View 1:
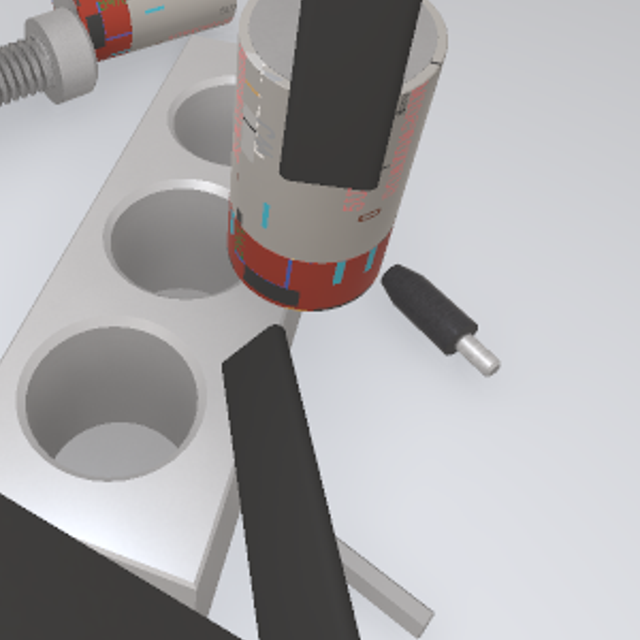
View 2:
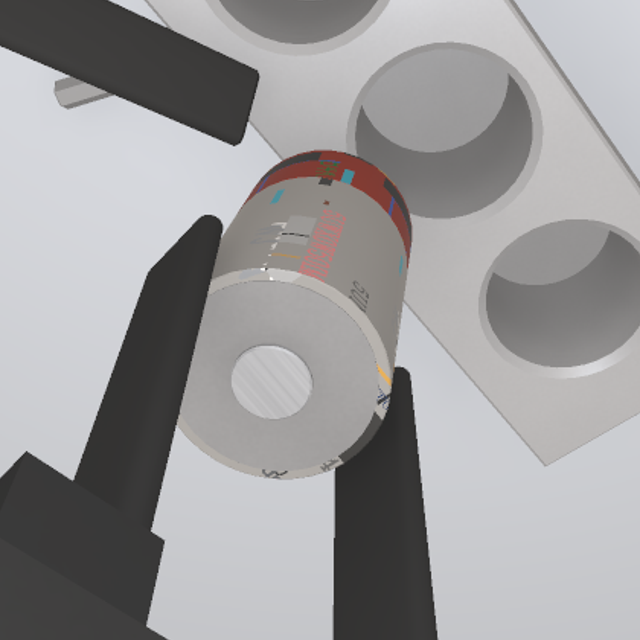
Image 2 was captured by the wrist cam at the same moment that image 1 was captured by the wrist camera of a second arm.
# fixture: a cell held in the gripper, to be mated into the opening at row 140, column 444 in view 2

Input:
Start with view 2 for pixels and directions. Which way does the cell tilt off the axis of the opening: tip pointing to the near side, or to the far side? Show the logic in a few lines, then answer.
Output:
If it were straight, the cell would be seen about 25° from end-on
It's seen about 21° from end-on
Its tail end leans 25 - 21 = 4° to the near side, so its tip points to the far side
=> Far side

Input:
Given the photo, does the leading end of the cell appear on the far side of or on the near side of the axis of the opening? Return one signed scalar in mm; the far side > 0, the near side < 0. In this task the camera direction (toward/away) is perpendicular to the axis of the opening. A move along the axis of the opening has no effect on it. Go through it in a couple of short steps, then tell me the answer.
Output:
View 2: tip at (327, 232), opening at (444, 140)
View 1: tip at (303, 246), opening at (184, 235)
Let g be the gap along the axis, d the offset away from view 2's camera, and s the offset to the right in view 2
s ≈ -23.1 mm
In view 2 it looks 12.7 mm out along the axis: 0.34 g + 0.93 d + 0.16 s = 12.7
In view 1 it looks -1.7 mm out along the axis: 0.68 g + 0.44 d + 0.59 s = -1.7
Solving: g = 8.0 mm, d = 14.7 mm
=> 14.7

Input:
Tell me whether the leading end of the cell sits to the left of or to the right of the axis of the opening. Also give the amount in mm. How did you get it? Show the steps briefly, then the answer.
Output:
Tip at (327, 232), opening at (444, 140)
Gap along the axis ≈ 7.9 mm
Pushed straight in, it lands at (328, 216)
Its miss has a component of 117.7 px left
Scale that way ≈ 5.09 px/mm
Offset = 117.7 / 5.09 = 23.1 mm
=> 23.1 mm left
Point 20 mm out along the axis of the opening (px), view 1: (185, 172)
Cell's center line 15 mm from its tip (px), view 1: (311, 203)
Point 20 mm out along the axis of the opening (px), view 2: (451, 178)
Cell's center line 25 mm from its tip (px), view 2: (309, 281)
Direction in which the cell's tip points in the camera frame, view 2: [0.11, -0.40, 0.91]
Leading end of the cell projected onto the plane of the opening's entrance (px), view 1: (299, 270)

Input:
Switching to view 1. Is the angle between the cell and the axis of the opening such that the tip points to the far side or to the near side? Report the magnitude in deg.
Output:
7 deg to the far side

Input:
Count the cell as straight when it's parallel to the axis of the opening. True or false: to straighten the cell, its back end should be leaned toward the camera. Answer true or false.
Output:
false
